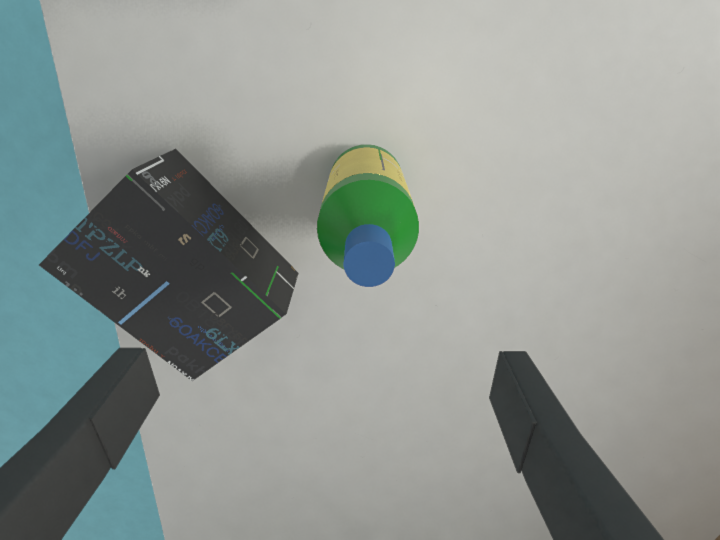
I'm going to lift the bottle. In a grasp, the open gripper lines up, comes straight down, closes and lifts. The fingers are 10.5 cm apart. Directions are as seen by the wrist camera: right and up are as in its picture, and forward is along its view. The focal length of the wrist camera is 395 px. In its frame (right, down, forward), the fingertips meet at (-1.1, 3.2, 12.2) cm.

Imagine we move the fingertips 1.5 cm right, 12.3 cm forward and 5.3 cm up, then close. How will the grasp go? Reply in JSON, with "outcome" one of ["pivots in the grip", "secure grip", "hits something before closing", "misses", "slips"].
{"outcome": "secure grip"}
